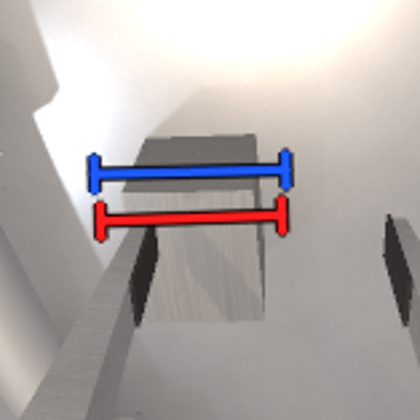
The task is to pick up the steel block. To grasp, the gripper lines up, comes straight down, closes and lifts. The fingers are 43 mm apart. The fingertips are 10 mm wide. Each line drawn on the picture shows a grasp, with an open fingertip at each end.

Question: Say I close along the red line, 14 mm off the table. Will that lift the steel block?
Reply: Yes.
